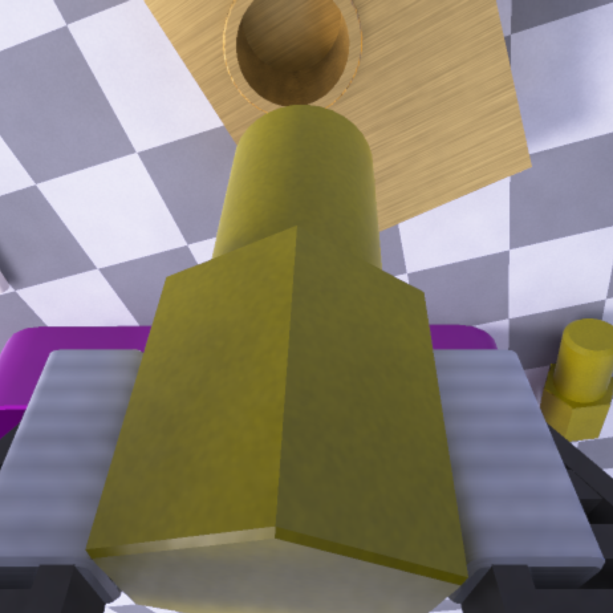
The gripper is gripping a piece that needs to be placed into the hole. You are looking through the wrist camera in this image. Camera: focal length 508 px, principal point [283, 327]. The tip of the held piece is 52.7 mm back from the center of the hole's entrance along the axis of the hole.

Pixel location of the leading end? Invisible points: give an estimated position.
[303, 165]

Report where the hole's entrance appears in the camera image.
[292, 49]

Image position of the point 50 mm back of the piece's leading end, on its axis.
[283, 463]

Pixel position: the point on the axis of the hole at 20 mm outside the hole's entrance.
[293, 82]

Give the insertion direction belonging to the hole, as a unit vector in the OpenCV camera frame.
[0.00, -0.72, 0.70]

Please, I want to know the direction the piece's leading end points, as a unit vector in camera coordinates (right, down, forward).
[0.06, -0.77, 0.63]

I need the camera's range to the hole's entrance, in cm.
13.3 cm

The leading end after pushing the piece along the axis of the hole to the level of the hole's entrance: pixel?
[297, 52]

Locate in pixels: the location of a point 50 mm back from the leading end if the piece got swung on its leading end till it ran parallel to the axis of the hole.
[318, 442]

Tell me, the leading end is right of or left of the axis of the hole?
Right

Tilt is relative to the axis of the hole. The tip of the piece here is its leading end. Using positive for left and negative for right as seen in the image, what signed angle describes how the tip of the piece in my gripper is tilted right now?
-4°

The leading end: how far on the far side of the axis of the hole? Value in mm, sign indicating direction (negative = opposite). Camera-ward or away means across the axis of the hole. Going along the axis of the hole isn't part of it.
0.7

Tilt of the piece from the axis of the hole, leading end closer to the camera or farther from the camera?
Closer

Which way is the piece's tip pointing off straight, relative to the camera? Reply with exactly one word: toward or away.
toward
